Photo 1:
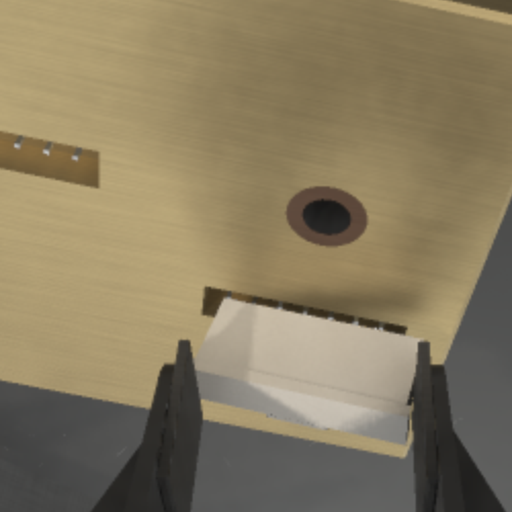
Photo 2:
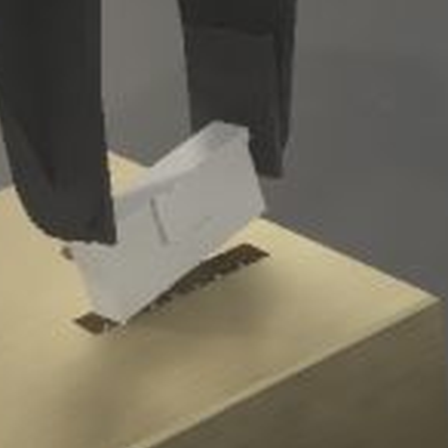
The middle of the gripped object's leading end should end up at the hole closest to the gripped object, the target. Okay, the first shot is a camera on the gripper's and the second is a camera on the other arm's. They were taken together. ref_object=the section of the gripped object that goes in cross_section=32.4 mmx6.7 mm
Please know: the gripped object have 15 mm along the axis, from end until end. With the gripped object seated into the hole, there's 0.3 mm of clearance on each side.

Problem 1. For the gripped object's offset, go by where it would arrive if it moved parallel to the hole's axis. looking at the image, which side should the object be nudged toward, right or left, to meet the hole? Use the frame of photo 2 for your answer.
left
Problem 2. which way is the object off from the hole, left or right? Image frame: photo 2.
right
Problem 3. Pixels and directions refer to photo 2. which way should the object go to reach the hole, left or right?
left
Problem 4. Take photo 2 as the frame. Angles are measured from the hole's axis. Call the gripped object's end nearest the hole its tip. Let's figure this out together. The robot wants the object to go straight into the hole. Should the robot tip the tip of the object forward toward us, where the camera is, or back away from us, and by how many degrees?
Forward toward us, 5 degrees.
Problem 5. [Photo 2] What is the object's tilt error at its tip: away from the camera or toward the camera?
The tip is off by 5° away from the camera.
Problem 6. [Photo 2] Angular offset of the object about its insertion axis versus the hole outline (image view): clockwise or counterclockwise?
counterclockwise
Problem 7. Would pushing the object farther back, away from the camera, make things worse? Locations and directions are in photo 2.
Yes
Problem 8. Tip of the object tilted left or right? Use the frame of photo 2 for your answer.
Right
